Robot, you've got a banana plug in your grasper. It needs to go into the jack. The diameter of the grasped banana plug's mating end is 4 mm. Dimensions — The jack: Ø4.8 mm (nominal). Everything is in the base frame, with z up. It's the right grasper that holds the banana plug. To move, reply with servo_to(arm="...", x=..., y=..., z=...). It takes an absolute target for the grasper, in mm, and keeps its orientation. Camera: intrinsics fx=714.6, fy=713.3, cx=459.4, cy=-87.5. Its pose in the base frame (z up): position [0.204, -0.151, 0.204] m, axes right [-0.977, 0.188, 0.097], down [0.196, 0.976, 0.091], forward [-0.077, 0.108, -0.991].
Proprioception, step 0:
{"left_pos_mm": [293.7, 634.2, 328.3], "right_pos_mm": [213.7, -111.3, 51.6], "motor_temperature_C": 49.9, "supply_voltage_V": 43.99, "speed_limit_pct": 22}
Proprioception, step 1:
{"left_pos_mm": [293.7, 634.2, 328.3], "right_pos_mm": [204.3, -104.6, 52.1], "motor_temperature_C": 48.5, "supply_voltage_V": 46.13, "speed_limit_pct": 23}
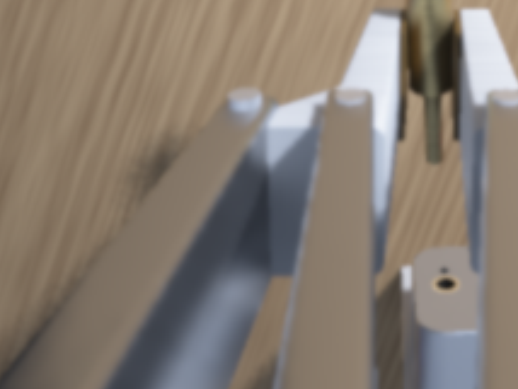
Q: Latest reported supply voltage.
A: 46.13 V

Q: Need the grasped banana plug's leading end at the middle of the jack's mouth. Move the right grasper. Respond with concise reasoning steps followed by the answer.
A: Now at [204.3, -104.6, 52.1]
Move by [3.5, 35.1, -10.3]
x: 204.3 + 3.5 = 207.8
y: -104.6 + 35.1 = -69.5
z: 52.1 - 10.3 = 41.8
Answer: servo_to(arm="right", x=207.8, y=-69.5, z=41.8)
